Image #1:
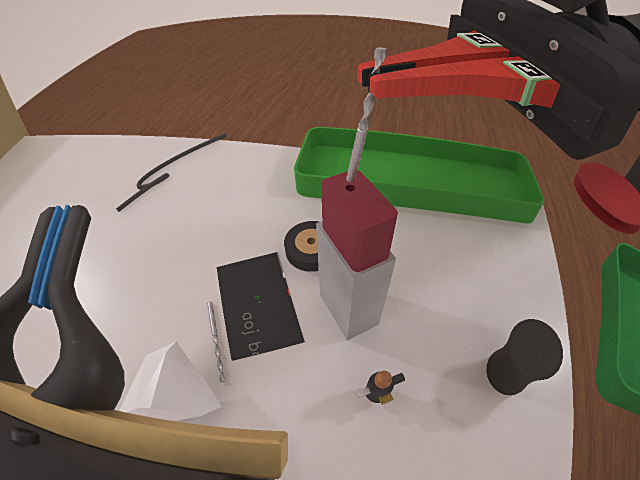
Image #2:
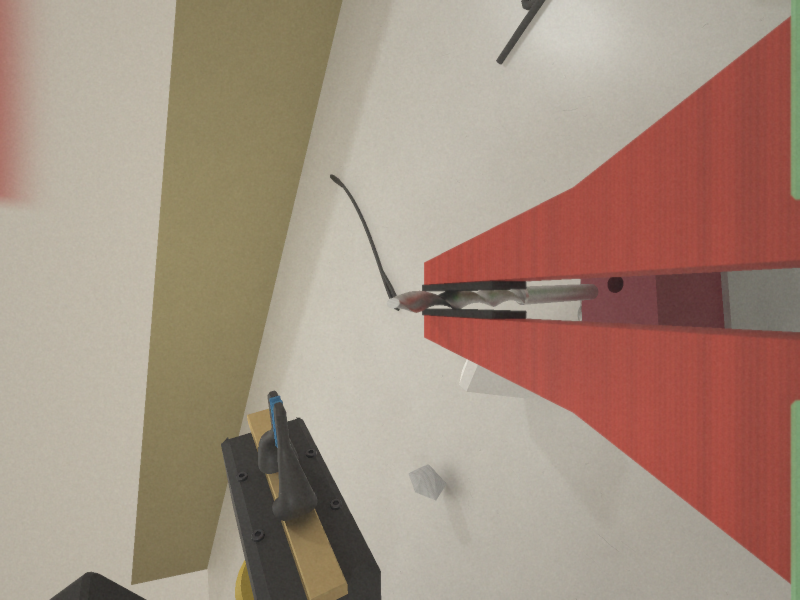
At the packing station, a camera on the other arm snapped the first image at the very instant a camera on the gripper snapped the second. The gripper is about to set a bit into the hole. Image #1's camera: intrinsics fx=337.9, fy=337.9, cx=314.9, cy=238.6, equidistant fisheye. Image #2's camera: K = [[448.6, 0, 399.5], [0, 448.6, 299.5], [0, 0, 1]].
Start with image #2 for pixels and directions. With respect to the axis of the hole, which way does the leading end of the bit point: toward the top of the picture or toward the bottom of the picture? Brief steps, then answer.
Leading end at (591, 291)
50 mm back along its center line: (457, 299)
If it were straight, that would be at (441, 275)
The difference has a component of 21.4 px toward the bottom of the picture
At about 4.63 px/mm, that's 21.4 / 4.63 = 4.6 mm
Its rear end leans asin(4.6 / 50) = 5° that way, so its leading end points toward the top of the picture
=> up
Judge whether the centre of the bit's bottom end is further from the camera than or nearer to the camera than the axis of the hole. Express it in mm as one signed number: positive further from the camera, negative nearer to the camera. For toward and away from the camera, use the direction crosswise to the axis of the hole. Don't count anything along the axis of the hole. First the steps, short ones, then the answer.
Image #2: leading end at (591, 291), hole at (615, 284)
Image #1: leading end at (350, 179), hole at (350, 187)
Let g be the gap along the axis, d the offset away from image #2's camera, and s the offset downward in image #2
s ≈ 2.9 mm
In image #2 it looks 5.5 mm out along the axis: 0.58 g + 0.81 d - 0.01 s = 5.5
In image #1 it looks 3.8 mm out along the axis: 0.76 g - 0.22 d - 0.62 s = 3.8
Solving: g = 7.7 mm, d = 1.3 mm
=> 1.3
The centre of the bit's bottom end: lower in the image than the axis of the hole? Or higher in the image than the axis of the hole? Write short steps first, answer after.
Leading end at (591, 291), hole at (615, 284)
Gap along the axis ≈ 7.8 mm
Pushed straight in, it lands at (610, 293)
Its miss has a component of 10.2 px toward the bottom of the picture
Scale that way ≈ 3.56 px/mm
Offset = 10.2 / 3.56 = 2.9 mm
=> lower
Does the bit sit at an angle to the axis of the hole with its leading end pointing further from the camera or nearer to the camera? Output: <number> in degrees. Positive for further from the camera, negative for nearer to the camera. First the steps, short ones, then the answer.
Leading end at (591, 291)
50 mm back along its center line: (457, 299)
If it were straight, that would be at (441, 275)
The difference has a component of 16.3 px nearer to the camera
At about 2.68 px/mm, that's 16.3 / 2.68 = 6.1 mm
Its rear end leans asin(6.1 / 50) = 7° that way, so its leading end points further from the camera
=> 7
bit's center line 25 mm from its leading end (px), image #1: (360, 137)
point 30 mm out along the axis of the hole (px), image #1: (352, 137)
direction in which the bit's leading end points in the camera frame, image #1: [-0.10, 0.60, 0.80]
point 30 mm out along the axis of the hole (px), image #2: (538, 274)
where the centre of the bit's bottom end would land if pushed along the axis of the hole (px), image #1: (349, 192)
